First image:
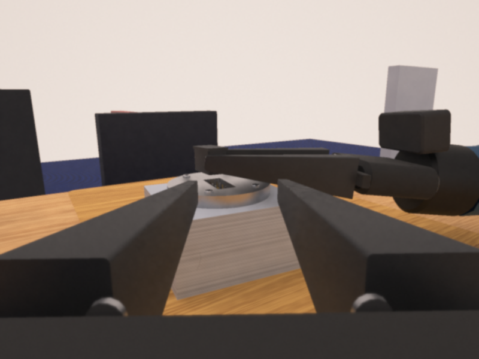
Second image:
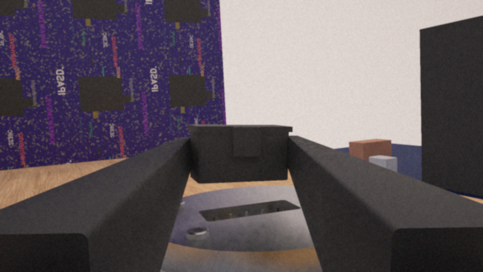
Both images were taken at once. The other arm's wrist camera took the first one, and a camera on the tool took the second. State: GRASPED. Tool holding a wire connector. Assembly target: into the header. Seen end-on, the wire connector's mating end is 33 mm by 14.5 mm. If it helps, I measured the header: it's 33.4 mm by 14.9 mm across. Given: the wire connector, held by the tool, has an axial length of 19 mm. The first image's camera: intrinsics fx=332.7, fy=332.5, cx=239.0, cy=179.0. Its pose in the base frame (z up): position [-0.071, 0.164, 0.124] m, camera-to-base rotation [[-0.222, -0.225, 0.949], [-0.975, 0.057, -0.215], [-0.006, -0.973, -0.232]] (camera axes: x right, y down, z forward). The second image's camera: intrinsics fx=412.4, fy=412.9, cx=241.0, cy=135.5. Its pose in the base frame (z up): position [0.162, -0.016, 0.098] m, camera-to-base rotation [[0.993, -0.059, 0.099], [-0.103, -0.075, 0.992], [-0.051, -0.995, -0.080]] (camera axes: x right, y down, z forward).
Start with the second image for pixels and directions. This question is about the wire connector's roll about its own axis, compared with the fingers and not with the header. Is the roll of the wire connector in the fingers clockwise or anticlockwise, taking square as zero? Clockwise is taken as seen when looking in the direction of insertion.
anticlockwise
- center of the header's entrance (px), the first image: (218, 183)
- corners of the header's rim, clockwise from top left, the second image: (197, 211), (284, 199), (302, 208), (207, 222)
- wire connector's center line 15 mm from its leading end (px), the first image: (209, 152)
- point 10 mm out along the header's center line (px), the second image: (247, 181)
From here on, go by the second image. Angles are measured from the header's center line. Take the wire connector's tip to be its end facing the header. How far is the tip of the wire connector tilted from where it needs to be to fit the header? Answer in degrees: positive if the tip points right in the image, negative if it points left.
-3.9°
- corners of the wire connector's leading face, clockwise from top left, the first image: (194, 170), (212, 168), (228, 173), (209, 175)
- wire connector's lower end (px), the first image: (210, 171)
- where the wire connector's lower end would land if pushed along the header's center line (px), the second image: (240, 205)
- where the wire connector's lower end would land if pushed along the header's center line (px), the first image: (211, 184)
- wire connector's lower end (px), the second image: (238, 178)
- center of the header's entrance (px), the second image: (249, 209)
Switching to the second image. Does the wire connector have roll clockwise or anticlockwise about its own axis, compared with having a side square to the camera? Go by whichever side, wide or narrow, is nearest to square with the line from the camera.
anticlockwise
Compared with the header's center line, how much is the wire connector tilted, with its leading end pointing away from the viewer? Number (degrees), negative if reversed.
-0.8
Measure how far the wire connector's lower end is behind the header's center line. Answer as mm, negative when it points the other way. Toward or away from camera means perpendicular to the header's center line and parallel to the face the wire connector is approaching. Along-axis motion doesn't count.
6.2
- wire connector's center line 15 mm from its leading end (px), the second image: (239, 136)
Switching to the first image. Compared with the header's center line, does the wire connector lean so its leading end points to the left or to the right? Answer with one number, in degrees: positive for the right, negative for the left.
1.0
